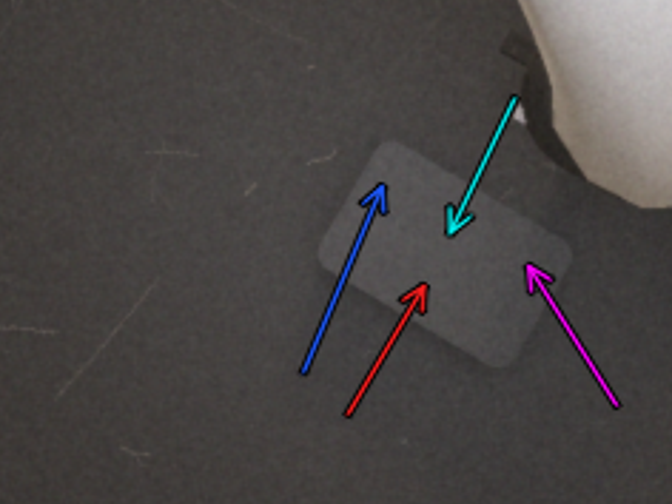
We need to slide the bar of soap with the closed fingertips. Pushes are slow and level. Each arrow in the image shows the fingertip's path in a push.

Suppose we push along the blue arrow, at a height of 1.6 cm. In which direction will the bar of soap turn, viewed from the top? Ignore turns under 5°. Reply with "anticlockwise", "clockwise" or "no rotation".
clockwise
